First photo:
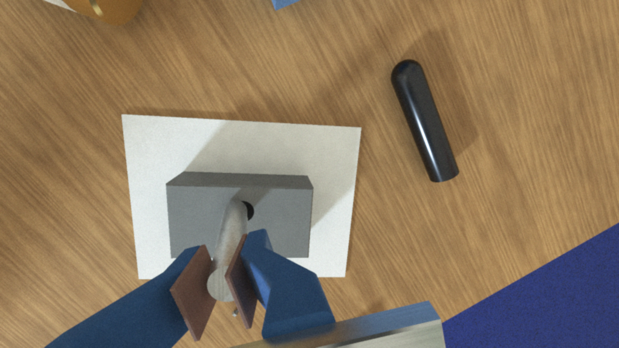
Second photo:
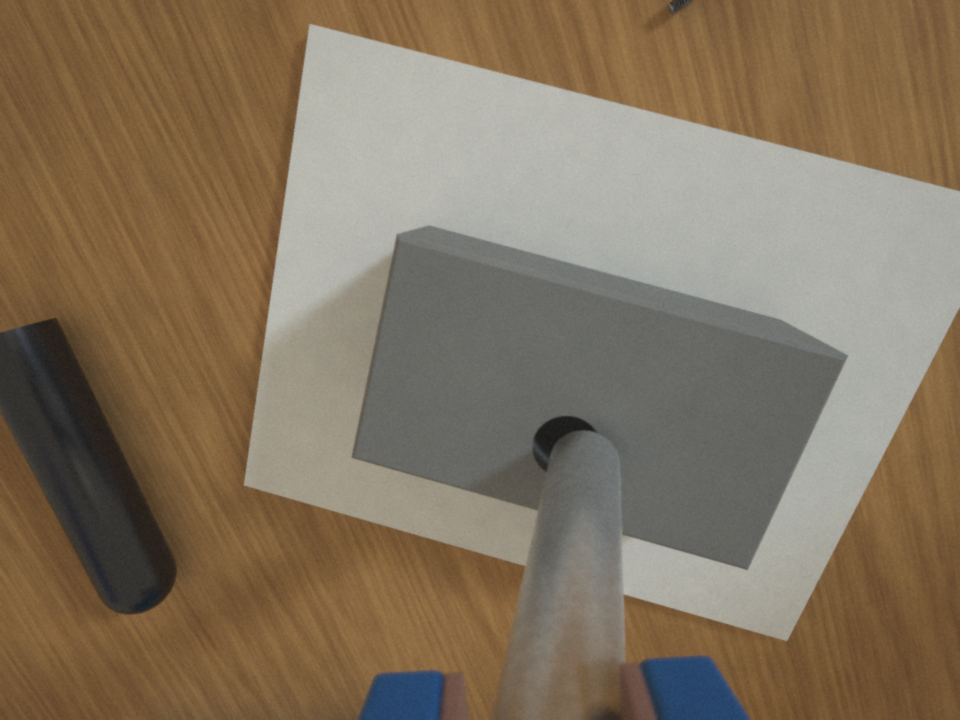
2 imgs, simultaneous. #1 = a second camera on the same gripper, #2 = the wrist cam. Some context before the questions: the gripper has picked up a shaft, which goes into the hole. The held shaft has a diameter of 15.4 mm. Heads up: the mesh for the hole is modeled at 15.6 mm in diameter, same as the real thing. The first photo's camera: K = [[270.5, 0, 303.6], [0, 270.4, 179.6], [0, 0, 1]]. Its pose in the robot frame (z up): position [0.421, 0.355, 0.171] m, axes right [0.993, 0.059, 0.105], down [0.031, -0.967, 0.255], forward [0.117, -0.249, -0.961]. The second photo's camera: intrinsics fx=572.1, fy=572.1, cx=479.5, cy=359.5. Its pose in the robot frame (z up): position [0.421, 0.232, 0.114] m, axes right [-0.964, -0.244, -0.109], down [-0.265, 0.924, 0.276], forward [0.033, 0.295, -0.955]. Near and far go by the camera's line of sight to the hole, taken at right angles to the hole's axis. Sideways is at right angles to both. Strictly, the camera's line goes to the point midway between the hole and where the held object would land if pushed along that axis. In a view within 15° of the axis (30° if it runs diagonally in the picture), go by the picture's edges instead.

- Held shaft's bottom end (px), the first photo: (235, 211)
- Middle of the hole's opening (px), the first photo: (242, 211)
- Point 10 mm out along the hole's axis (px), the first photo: (241, 217)
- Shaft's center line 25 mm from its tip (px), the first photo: (234, 225)
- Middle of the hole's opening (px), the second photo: (566, 447)
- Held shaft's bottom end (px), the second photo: (584, 462)
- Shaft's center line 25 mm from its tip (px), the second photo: (578, 523)
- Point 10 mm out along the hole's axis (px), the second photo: (568, 467)
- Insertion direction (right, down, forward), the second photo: [0.11, -0.28, 0.95]
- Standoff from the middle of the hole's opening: 2.4 mm
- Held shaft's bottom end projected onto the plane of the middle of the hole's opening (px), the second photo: (583, 457)
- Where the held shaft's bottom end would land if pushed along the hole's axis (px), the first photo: (236, 209)
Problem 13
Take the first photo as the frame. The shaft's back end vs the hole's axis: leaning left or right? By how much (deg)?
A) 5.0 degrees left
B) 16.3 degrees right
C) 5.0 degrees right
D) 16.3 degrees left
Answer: C
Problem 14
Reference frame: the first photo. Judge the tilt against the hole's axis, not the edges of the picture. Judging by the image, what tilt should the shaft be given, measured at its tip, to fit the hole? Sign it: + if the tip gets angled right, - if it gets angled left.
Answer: 5.0°
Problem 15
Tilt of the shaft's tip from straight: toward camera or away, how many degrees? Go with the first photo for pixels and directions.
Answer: Away, 3.8°
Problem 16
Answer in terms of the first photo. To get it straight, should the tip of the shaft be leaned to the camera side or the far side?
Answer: Lean it 3.8° to the camera side.
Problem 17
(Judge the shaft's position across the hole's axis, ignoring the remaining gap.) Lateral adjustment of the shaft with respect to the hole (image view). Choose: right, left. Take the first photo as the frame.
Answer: Right
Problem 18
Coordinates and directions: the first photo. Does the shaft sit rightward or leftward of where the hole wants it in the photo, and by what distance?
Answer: Leftward, 4.6 mm
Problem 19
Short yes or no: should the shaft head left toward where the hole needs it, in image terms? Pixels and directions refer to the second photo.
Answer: Yes
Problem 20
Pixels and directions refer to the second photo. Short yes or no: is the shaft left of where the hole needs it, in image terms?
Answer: No
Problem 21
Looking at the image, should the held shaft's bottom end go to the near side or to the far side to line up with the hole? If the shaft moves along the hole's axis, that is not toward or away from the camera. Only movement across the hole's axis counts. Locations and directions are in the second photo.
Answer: Near side
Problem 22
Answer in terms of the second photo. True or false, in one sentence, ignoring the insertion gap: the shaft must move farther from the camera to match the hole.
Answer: False, it must not move farther from the camera.
